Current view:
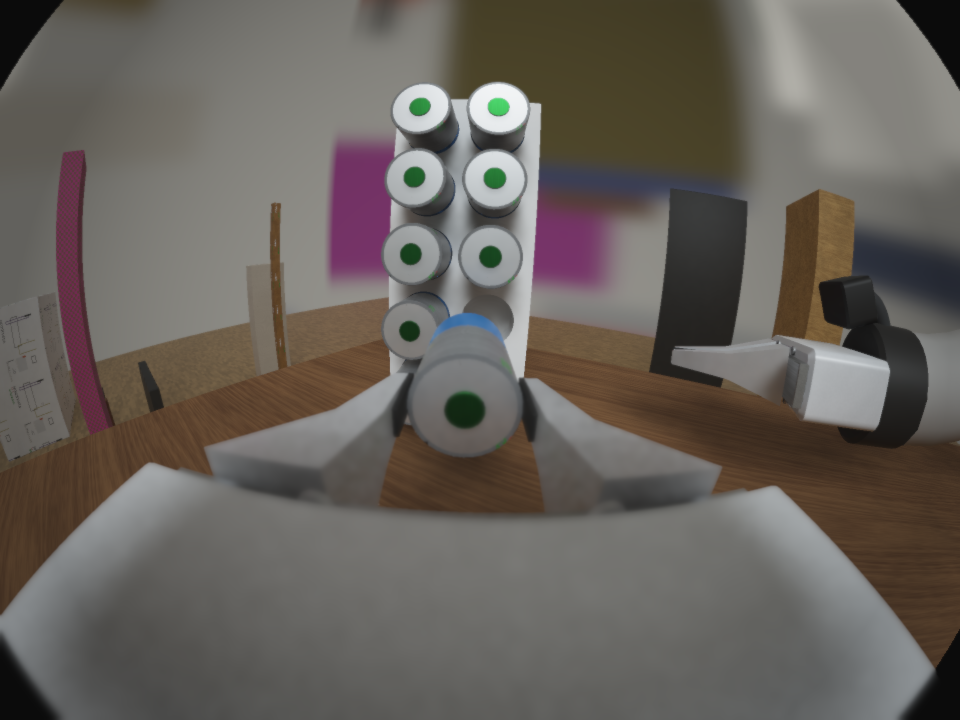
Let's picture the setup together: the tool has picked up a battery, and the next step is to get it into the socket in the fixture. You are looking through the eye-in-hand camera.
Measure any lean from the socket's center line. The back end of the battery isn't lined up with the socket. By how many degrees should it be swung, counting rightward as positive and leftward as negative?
-3°

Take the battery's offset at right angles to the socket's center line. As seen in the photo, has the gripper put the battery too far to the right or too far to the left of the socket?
It has put it too far to the left.

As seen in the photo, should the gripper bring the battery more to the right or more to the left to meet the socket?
It should bring it more to the right.

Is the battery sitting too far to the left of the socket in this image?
Yes
